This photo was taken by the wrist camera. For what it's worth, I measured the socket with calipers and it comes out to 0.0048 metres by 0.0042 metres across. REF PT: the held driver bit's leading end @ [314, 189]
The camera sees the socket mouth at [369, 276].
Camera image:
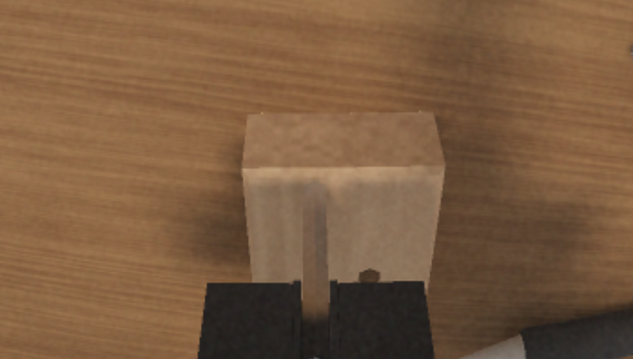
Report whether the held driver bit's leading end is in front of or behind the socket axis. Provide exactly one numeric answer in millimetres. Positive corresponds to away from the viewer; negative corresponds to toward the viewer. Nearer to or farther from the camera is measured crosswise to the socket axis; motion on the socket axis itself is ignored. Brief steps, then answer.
Tip at [314, 189], socket at [369, 276]
Gap along the axis ≈ 0.1 mm
Pushed straight in, it lands at [314, 188]
Its miss has a component of 90.4 px toward the viewer
Scale that way ≈ 3.75 px/mm
Offset = 90.4 / 3.75 = 24.1 mm
So: -24.1
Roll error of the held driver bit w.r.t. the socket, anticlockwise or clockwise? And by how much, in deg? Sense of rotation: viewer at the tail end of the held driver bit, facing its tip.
Unclear from this view: probably between 15° clockwise and 15° anticlockwise. A closer look or another angle would help.
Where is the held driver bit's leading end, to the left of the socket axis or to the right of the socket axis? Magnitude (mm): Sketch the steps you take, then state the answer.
Tip at [314, 189], socket at [369, 276]
Gap along the axis ≈ 0.1 mm
Pushed straight in, it lands at [314, 188]
Its miss has a component of 50.2 px to the left
Scale that way ≈ 5.43 px/mm
Offset = 50.2 / 5.43 = 9.2 mm
So: 9.2 mm left
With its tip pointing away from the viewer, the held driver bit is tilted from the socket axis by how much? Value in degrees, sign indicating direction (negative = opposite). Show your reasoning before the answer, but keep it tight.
If it were straight, the held driver bit would be seen about 42° from end-on
It's seen about 42° from end-on
Its tail end leans 42 - 42 = 0°
So: 0
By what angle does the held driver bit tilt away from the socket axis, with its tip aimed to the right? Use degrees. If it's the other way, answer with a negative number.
0
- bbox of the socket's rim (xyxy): [358, 269, 380, 284]
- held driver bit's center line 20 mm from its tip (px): [315, 276]
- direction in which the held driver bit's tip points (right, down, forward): [0.01, -0.56, 0.83]
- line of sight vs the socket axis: 49°
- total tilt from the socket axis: 0°
